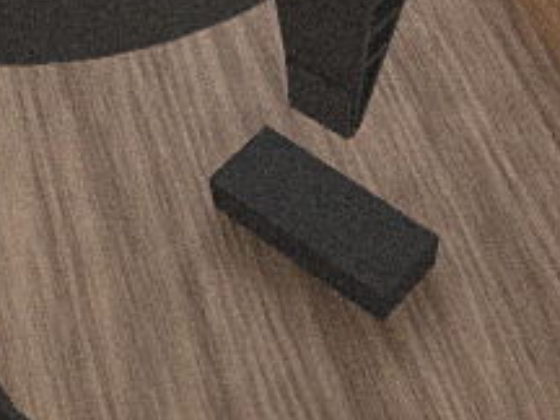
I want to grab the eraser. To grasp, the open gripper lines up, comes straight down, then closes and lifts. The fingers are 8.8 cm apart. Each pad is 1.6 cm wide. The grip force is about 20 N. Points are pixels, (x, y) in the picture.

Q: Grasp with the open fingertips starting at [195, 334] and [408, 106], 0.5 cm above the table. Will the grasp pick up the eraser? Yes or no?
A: Yes
